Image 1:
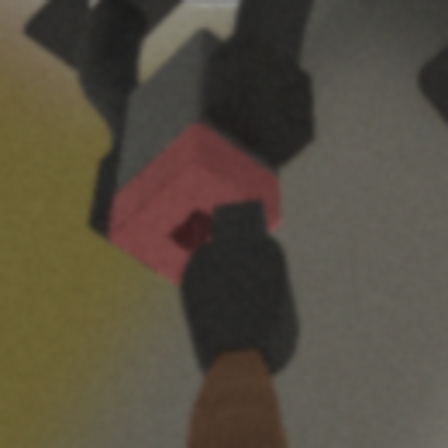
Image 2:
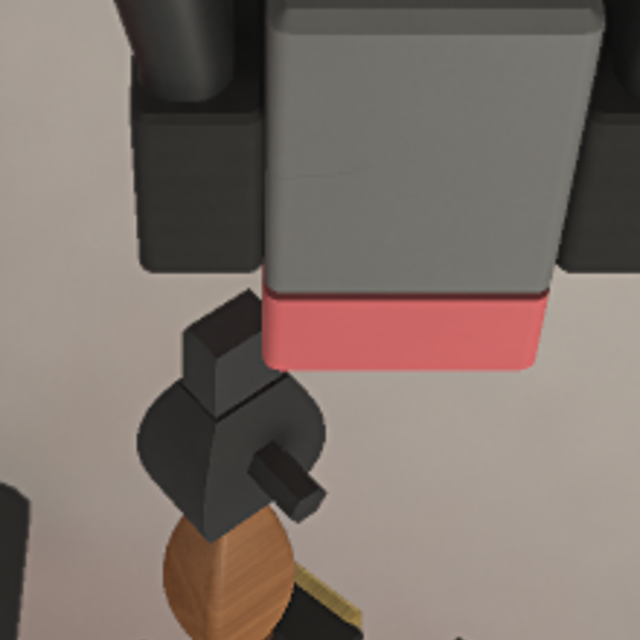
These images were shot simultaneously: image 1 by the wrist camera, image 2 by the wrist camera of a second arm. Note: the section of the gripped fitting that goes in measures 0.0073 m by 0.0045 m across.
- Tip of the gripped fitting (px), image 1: (240,212)
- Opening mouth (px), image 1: (194,230)
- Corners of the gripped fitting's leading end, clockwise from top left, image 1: (215,204), (261,198), (266,220), (220,227)
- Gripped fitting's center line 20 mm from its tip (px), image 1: (240,318)
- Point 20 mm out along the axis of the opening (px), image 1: (187,332)
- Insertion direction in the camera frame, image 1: [0.01, -0.46, 0.89]
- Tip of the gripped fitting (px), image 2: (233,322)
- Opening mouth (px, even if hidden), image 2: (393,279)
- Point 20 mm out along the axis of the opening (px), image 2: (379,421)
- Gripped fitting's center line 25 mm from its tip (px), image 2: (230,484)
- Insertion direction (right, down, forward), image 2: [0.00, -0.62, -0.79]
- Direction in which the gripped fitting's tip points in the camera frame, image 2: [0.01, -0.62, -0.79]
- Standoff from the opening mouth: 8.0 mm
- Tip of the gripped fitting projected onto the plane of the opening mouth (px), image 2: (233,262)
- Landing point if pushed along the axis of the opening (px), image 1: (241,175)
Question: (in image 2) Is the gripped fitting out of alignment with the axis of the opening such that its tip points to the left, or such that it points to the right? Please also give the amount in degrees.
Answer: 1° right
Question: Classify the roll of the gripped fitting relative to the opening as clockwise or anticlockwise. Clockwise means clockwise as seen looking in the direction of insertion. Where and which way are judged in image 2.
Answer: Clockwise
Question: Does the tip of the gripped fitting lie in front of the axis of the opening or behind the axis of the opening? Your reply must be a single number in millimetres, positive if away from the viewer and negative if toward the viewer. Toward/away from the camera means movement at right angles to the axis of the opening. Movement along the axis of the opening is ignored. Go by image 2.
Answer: 0.9
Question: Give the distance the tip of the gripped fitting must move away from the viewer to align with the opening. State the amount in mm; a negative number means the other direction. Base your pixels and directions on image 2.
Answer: -0.9
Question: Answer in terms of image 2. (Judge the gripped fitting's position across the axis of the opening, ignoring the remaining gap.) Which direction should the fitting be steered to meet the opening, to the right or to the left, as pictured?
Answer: It should be steered to the right.
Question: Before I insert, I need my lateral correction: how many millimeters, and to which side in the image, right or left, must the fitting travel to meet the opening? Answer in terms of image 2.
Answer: 12.5 mm, right
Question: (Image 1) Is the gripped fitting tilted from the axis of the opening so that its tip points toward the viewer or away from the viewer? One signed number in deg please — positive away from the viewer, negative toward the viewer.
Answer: 1
